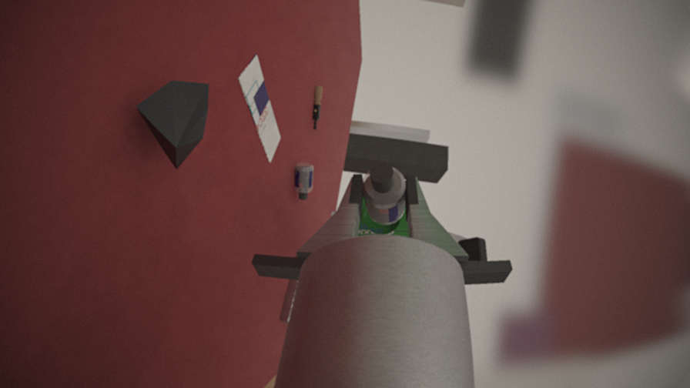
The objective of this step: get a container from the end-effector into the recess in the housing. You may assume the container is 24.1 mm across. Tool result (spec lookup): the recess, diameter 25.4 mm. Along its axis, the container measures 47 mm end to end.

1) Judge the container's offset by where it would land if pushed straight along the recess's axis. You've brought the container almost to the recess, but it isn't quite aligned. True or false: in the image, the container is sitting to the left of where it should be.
False
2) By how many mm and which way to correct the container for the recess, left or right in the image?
3 mm left
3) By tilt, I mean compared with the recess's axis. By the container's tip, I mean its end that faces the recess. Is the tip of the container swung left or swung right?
It's swung right.
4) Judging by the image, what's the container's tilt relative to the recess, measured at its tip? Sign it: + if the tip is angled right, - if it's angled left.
3°
